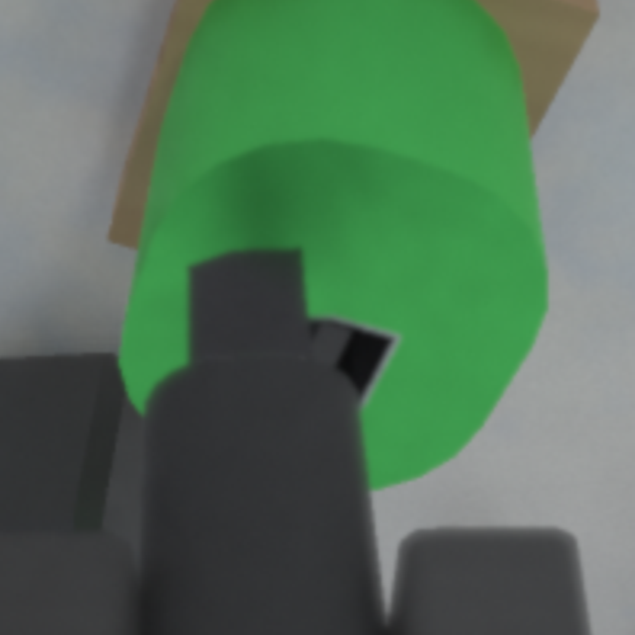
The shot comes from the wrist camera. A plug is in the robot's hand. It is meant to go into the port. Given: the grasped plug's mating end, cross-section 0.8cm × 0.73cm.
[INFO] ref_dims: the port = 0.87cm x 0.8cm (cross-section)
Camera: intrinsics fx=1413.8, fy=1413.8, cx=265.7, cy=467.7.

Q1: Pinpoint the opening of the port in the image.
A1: (321, 365)

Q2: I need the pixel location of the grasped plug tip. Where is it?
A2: (244, 295)

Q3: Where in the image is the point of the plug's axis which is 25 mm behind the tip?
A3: (260, 603)

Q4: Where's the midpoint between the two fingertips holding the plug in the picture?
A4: (265, 607)

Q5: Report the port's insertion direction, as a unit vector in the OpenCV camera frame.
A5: [0.05, -0.72, 0.69]

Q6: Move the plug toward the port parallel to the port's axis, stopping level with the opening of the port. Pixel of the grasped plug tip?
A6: (248, 256)

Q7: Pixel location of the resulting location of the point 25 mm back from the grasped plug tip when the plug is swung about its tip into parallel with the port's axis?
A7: (215, 595)

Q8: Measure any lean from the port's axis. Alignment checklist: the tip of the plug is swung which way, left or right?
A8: left

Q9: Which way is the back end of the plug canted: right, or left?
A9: It's canted right.

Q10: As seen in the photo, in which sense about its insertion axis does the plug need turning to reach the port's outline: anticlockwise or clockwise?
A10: clockwise

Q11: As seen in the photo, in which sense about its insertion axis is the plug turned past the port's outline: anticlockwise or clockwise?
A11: anticlockwise

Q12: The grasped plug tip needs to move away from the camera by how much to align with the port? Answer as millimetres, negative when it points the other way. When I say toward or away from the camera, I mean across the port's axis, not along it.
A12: 9.3

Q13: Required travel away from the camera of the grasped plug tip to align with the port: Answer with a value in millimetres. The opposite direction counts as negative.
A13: 9.3

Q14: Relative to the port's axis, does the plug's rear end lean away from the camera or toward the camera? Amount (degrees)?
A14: Away, 1.3 degrees
